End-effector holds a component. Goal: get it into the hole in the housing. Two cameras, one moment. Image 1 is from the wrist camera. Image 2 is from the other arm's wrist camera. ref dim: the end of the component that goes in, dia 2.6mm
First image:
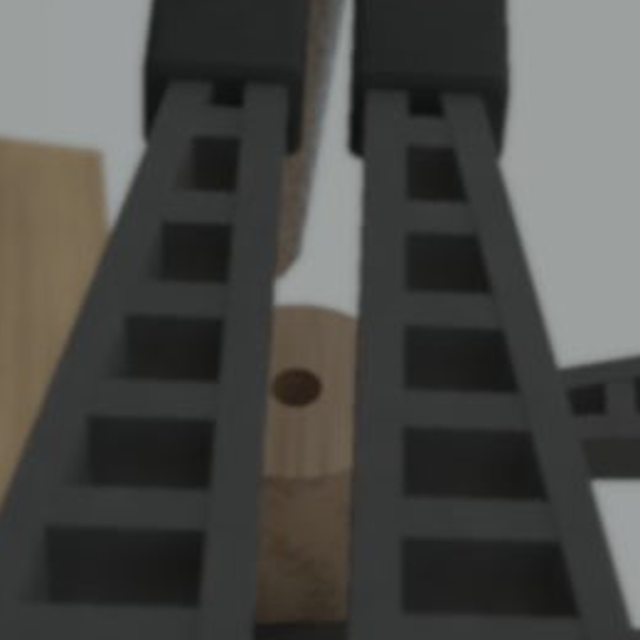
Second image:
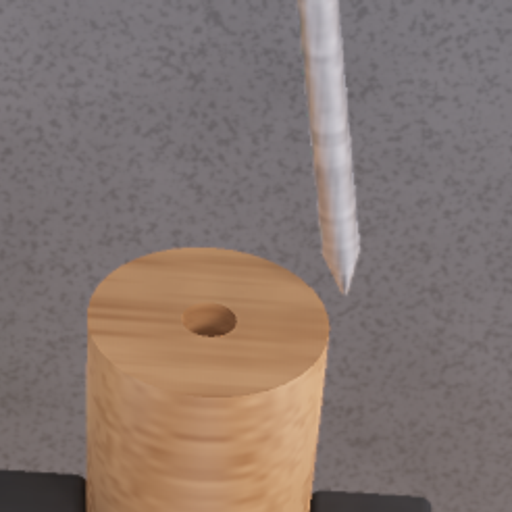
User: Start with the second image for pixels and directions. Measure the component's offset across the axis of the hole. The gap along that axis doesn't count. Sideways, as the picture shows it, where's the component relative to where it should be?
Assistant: Too far right
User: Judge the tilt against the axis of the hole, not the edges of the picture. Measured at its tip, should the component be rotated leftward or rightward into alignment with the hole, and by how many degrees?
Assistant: Leftward, 9°
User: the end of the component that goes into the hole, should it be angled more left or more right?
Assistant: left
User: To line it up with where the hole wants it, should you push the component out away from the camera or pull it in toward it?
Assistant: Pull in
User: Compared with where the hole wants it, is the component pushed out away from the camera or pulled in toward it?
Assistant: Pushed out
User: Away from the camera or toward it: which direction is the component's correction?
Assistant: Toward the camera.
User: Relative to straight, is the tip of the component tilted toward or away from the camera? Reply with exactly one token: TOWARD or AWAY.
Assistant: AWAY
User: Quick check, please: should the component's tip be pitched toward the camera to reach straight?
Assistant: Yes
